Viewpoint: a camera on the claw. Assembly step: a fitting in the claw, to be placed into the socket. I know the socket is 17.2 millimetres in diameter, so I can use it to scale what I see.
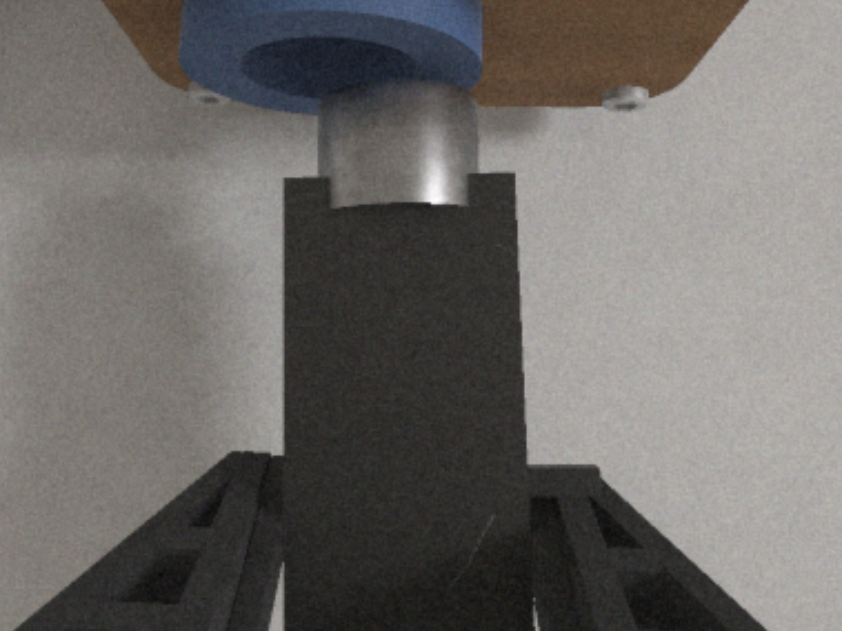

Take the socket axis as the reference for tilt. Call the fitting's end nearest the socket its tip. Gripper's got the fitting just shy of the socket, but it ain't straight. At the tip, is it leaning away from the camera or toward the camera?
Toward
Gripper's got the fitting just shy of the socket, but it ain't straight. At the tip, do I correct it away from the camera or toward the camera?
Away
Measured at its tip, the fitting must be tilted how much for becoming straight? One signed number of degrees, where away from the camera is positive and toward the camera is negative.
+3.3°
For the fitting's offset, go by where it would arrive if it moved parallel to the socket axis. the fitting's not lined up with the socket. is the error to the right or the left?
to the right
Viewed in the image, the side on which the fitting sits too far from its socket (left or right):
Right
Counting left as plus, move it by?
6 mm
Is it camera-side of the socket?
No.
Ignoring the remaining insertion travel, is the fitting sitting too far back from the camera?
Yes.
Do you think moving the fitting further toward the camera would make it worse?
No
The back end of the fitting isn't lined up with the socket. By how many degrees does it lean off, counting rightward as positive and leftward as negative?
+2.8°
